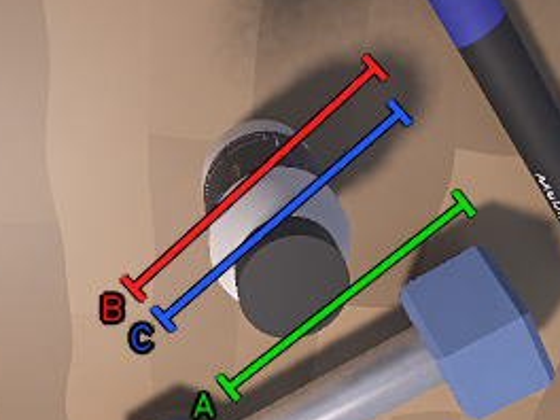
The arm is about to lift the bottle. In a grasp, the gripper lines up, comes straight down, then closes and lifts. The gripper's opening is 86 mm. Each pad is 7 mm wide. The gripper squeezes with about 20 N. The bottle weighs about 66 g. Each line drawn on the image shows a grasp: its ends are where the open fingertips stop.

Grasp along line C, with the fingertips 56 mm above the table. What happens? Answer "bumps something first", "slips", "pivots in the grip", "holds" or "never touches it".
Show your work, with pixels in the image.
Open fingertips: (163, 319) and (399, 113)
Way in: clear.
The fingers overlap it by 32 mm from their tips.
Width at the pads: 38 mm
Once gripped, the pads press on it head-on.
Weight: about 66 g
Center of mass: (271, 219), 5 mm horizontally from the middle of where it's gripped
The pads can hold that.
Answer: holds
